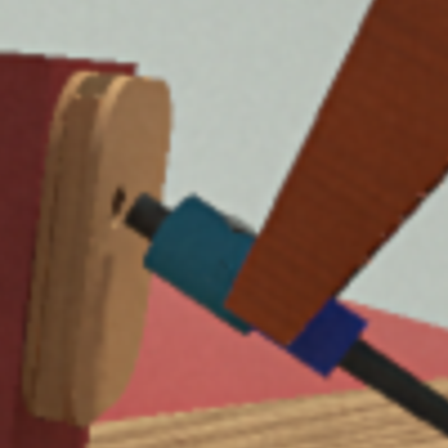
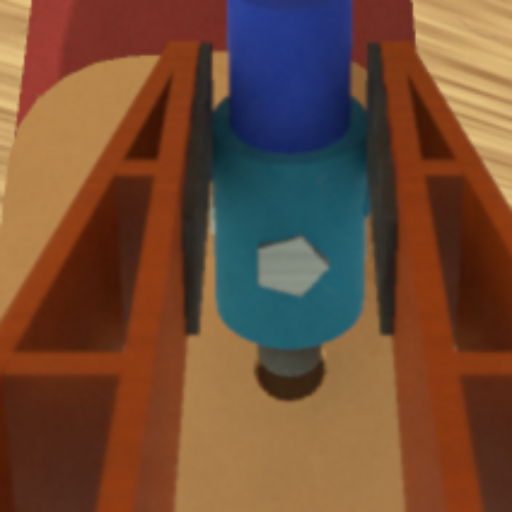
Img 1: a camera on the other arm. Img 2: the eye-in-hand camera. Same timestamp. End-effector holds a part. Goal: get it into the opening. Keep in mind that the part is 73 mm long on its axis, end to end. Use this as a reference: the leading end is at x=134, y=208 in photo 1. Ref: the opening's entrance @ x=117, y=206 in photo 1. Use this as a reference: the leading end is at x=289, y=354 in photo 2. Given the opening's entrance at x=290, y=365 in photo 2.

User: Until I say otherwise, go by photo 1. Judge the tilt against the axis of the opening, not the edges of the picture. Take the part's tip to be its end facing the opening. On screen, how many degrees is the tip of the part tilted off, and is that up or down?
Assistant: 25°, up
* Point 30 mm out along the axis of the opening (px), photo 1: x=298, y=232
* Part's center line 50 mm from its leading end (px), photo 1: x=393, y=381
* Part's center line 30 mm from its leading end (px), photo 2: x=289, y=94
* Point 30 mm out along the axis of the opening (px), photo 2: x=268, y=215
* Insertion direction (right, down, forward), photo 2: [0.06, 0.66, 0.75]
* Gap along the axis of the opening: 3.0 mm
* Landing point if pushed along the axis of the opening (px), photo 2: x=291, y=367
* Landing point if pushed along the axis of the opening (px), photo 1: x=117, y=205
